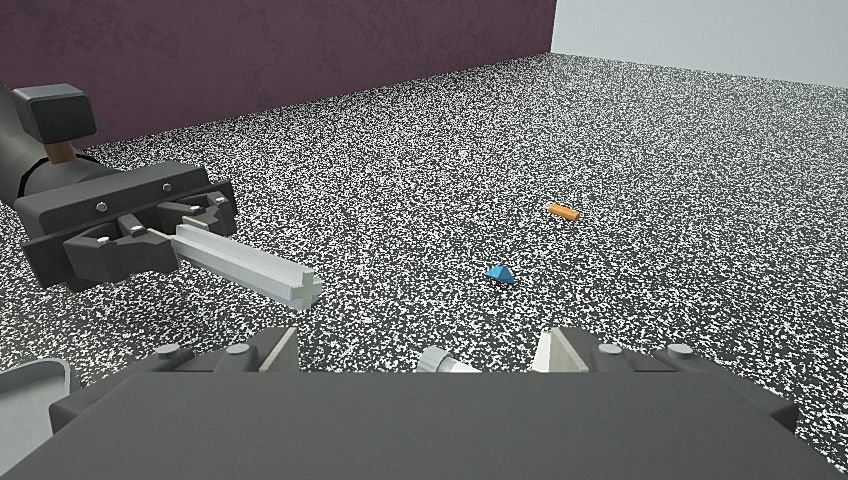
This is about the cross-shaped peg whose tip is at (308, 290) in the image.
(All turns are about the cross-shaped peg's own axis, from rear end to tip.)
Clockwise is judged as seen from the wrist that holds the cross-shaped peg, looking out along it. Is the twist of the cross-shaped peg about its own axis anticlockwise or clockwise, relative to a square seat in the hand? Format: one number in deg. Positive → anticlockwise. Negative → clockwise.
+19
